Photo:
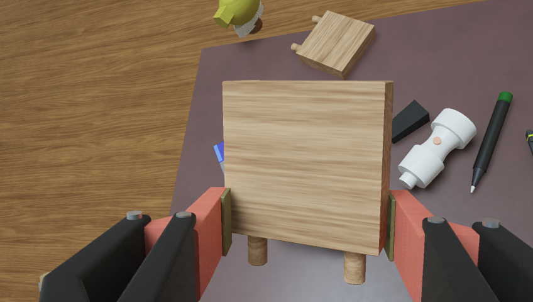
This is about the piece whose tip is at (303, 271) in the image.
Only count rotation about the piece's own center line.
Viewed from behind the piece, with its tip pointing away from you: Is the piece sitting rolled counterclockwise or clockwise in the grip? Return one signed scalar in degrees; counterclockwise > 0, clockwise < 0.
-20

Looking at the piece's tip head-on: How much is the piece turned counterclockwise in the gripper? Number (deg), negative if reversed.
20

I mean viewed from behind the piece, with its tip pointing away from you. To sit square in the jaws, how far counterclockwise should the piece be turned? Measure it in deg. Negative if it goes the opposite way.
20

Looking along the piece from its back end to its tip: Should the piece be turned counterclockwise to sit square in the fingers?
yes

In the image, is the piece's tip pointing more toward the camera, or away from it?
away
